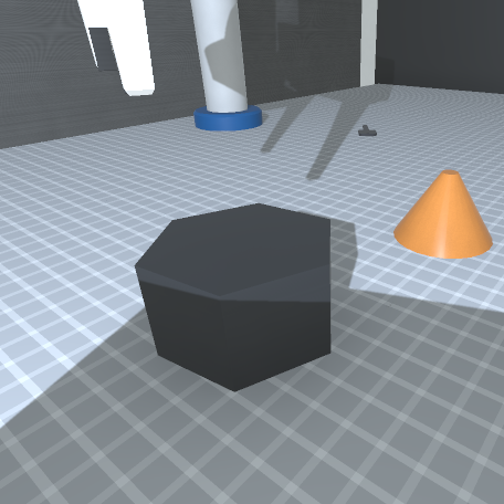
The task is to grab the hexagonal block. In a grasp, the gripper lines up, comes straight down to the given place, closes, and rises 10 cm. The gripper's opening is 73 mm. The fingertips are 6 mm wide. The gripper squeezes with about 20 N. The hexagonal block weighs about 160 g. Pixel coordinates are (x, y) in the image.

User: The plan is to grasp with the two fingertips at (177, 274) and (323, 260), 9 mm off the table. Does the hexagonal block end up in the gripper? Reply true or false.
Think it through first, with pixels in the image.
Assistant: Way in: clear.
The fingers overlap it by 33 mm from their tips.
They only catch its edge, so the first finger pushes it aside.
Answer: false
